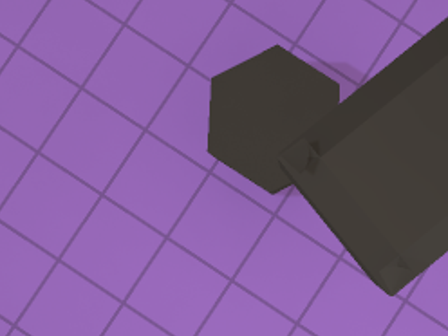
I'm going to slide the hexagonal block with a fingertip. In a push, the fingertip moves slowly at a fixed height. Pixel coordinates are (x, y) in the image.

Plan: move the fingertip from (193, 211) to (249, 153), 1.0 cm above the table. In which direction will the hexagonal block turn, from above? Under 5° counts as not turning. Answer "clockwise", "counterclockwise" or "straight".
straight
